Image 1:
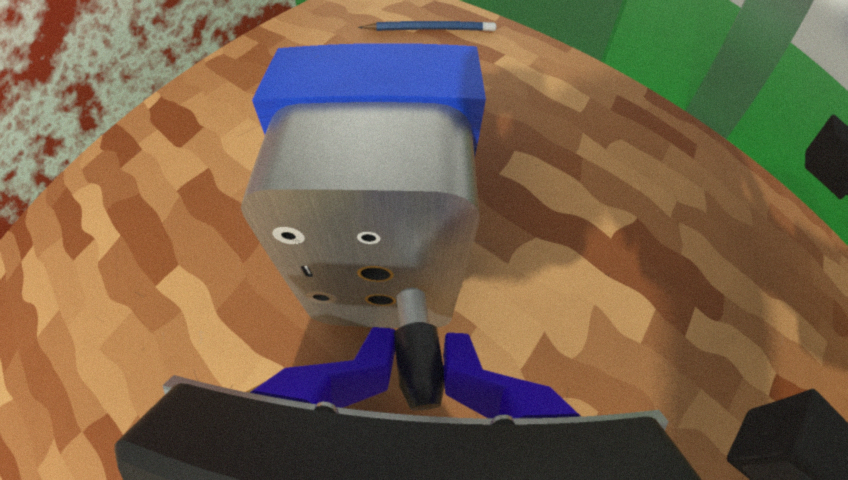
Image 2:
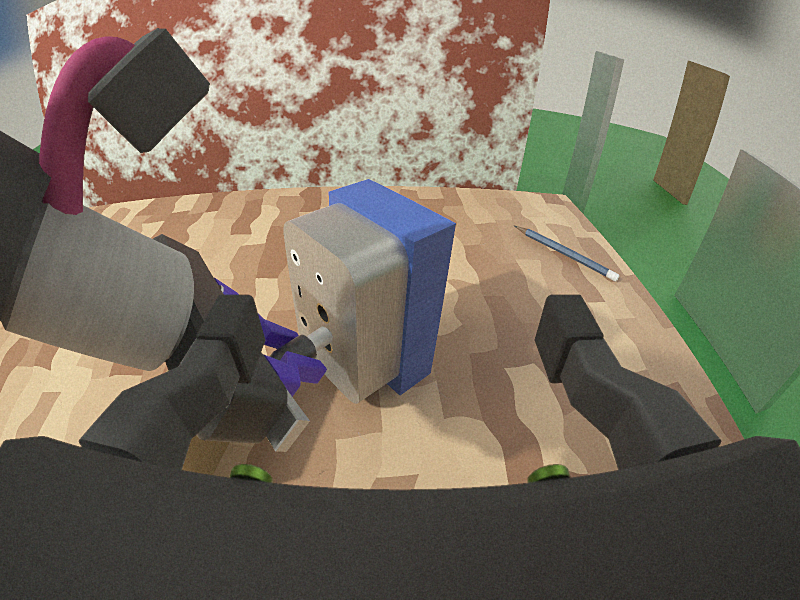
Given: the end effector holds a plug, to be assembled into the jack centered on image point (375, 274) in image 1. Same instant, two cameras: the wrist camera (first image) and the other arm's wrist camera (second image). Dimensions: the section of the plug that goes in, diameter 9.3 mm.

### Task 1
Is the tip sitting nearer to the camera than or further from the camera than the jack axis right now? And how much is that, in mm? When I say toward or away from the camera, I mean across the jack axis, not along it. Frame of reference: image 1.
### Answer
further, 1.9 mm
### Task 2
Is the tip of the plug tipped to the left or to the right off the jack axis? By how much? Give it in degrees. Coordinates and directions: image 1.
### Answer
left, 8°
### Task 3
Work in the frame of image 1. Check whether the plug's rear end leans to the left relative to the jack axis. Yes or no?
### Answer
no
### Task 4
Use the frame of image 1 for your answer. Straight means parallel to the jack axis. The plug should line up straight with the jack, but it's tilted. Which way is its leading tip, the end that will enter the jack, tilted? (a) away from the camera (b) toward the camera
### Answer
a
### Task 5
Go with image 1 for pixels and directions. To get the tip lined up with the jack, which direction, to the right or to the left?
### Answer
left
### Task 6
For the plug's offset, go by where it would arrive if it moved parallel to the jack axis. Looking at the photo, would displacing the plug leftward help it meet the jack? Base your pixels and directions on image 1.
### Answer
Yes
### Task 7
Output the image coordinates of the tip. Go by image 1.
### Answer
(410, 292)
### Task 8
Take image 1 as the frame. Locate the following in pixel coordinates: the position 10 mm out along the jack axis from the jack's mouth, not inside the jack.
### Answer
(373, 302)
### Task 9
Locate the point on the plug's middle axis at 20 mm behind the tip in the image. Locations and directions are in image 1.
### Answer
(417, 349)
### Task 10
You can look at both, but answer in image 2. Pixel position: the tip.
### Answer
(328, 333)
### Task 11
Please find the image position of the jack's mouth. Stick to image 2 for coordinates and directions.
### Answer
(322, 313)
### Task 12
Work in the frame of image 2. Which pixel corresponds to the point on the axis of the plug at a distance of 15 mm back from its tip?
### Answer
(305, 347)
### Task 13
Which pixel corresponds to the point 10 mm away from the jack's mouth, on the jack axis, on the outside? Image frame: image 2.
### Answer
(307, 321)
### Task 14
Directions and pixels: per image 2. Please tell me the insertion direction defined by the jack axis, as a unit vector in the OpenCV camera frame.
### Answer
[0.73, -0.41, 0.54]
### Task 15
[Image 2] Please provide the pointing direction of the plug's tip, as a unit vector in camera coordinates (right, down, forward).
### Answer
[0.62, -0.42, 0.66]
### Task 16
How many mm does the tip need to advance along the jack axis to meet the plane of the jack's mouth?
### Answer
5.1 mm
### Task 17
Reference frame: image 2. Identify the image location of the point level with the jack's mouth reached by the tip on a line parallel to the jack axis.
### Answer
(335, 329)
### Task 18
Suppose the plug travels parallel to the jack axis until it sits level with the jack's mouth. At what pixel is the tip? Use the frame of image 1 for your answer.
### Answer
(410, 278)
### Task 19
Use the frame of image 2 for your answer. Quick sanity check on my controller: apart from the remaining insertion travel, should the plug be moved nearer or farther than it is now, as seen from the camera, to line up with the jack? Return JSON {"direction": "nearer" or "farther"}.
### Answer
{"direction": "farther"}
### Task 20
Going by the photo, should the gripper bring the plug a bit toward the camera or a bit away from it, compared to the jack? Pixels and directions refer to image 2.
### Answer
A bit away from the camera, 5.7 mm.
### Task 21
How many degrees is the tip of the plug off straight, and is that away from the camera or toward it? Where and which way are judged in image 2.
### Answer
9°, away from the camera
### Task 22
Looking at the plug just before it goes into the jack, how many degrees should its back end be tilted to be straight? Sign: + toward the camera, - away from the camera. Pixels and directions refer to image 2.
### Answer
-9°
